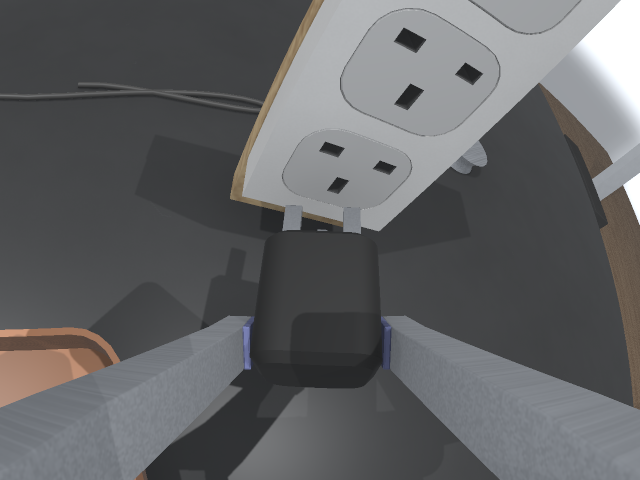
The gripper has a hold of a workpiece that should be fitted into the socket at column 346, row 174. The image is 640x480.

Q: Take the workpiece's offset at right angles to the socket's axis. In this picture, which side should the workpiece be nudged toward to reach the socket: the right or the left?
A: It should be nudged toward the right.

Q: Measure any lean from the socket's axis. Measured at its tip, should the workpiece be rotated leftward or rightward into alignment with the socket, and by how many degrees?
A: Leftward, 2°

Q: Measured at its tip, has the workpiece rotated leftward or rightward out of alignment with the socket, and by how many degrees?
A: Rightward, 2°

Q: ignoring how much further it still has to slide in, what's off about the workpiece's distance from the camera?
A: it's too far

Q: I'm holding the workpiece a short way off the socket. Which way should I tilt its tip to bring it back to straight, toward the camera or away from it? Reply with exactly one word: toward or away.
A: toward

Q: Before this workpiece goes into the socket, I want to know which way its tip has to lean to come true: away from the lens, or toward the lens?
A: Toward the lens

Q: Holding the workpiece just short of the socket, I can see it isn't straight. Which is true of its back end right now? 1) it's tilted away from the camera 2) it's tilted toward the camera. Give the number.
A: 2

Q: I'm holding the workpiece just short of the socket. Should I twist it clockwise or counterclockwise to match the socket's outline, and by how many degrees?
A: Clockwise, 24 degrees.
